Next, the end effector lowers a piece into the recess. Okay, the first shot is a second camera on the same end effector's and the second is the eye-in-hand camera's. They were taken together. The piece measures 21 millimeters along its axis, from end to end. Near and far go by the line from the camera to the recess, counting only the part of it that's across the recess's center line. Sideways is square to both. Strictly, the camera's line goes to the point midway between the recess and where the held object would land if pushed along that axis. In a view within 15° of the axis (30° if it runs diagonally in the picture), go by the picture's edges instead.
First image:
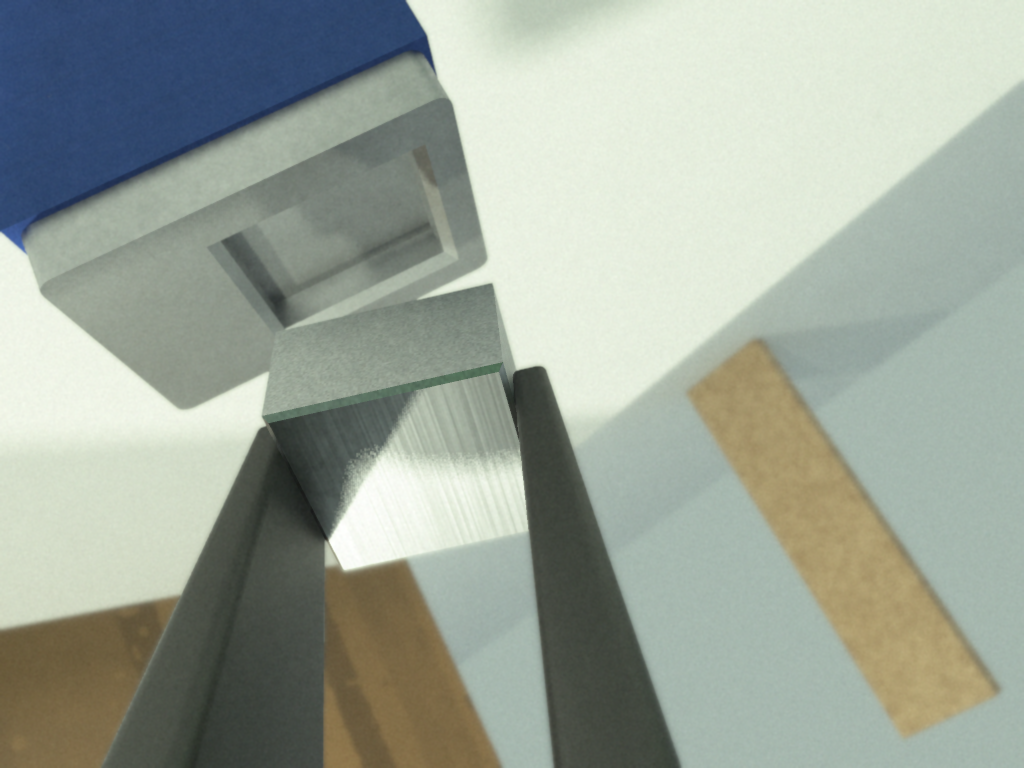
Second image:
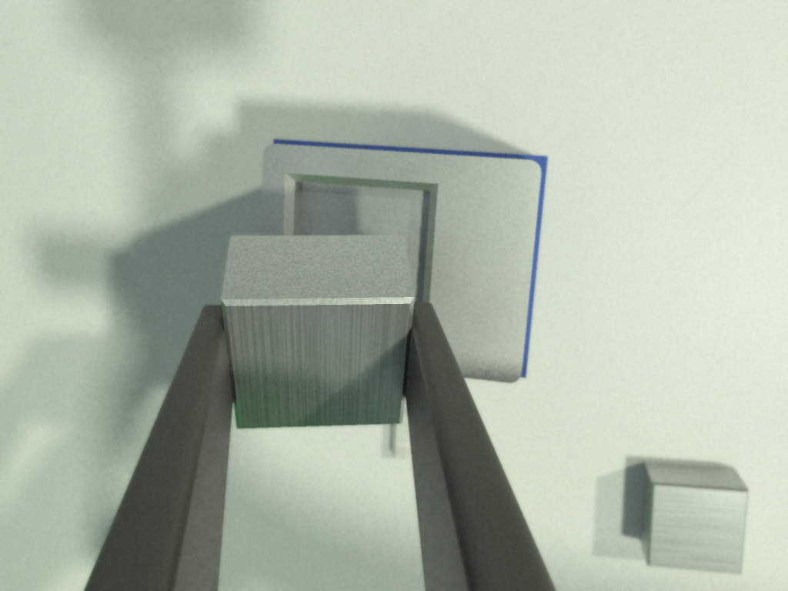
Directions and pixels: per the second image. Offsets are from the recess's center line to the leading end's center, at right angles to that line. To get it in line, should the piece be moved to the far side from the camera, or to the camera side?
To the camera side, 3 mm.
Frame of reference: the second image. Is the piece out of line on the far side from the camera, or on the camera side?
On the far side from the camera, 3 mm.
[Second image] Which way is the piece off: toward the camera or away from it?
Away from the camera, 3 mm.
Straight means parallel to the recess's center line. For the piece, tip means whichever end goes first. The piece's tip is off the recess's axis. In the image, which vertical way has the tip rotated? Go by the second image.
Up
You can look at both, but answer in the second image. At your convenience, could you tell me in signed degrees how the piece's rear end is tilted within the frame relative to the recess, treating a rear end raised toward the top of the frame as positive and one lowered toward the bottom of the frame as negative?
-33°
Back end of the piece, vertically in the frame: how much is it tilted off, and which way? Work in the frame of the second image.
33°, down
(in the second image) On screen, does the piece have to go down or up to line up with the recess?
Up
